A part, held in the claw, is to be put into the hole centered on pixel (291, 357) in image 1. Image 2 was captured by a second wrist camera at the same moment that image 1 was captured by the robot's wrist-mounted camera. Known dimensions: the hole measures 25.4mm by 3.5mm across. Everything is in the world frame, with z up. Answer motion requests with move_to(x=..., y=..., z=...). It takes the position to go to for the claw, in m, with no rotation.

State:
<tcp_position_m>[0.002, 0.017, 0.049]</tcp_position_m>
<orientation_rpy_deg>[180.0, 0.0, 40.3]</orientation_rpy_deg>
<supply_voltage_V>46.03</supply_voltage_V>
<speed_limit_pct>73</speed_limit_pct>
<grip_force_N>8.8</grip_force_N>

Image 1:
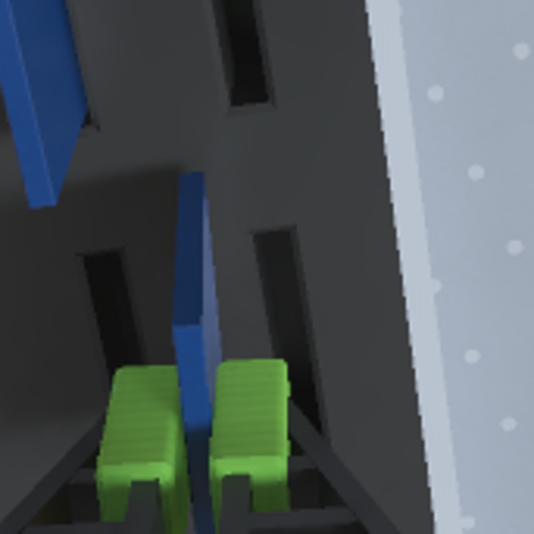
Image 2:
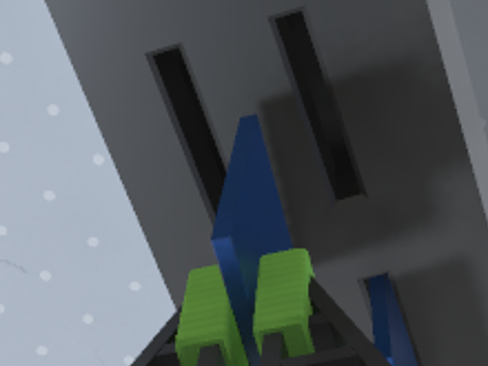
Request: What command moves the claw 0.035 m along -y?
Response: move_to(x=0.002, y=-0.018, z=0.049)

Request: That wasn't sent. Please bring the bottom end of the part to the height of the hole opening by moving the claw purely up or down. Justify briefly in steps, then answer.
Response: Now at [0.002, 0.017, 0.049]
Move by [0.000, 0.000, -0.003]
x: 0.002 + 0.000 = 0.002
y: 0.017 + 0.000 = 0.017
z: 0.049 - 0.003 = 0.046
Final answer: move_to(x=0.002, y=0.017, z=0.046)
